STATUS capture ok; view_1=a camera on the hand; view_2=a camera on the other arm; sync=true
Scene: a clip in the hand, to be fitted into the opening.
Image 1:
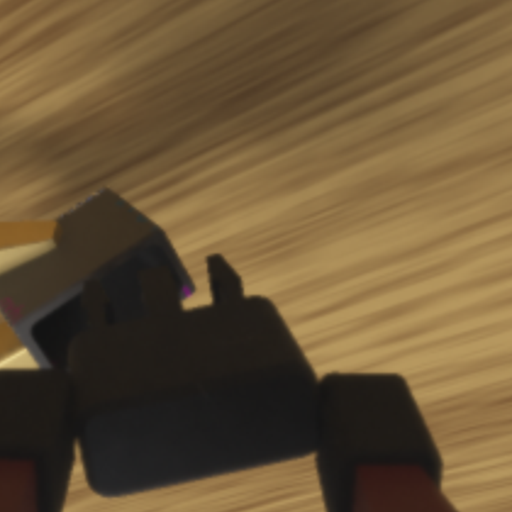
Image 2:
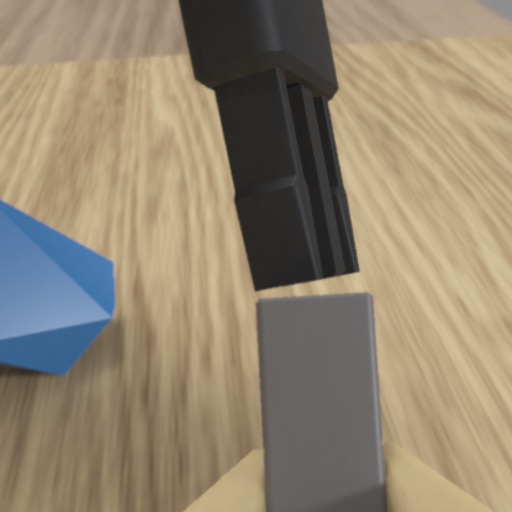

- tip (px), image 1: [157, 294]
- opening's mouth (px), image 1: [107, 308]
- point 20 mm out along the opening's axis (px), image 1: [156, 359]
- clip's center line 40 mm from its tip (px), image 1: [194, 409]
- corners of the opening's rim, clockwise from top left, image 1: [25, 328], [158, 239], [186, 289], [58, 376]
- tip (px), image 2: [311, 281]
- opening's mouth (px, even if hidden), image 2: [315, 315]
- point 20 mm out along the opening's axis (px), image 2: [305, 145]
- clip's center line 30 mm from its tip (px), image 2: [262, 30]
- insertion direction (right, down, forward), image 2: [0.06, 0.99, -0.10]
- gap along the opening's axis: 5 mm
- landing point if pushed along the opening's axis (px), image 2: [314, 324]
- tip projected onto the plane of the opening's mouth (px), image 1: [144, 282]

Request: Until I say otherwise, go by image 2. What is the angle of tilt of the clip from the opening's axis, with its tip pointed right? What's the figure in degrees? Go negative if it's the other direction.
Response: 8

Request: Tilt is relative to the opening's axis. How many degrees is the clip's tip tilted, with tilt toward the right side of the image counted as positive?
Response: 8°

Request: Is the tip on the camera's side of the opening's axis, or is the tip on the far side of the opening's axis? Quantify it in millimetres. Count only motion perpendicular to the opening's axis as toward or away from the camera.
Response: far side, 6 mm

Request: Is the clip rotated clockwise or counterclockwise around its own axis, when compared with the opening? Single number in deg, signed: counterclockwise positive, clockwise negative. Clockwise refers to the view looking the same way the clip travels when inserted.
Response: -19

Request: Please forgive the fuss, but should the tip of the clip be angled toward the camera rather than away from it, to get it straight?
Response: Yes

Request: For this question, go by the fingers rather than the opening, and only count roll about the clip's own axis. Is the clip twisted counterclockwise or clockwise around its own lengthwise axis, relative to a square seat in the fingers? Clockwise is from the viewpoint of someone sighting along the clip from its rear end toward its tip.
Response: counterclockwise

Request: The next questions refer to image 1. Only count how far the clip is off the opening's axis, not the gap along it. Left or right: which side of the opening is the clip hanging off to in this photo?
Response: right

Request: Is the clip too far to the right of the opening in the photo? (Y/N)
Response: Y
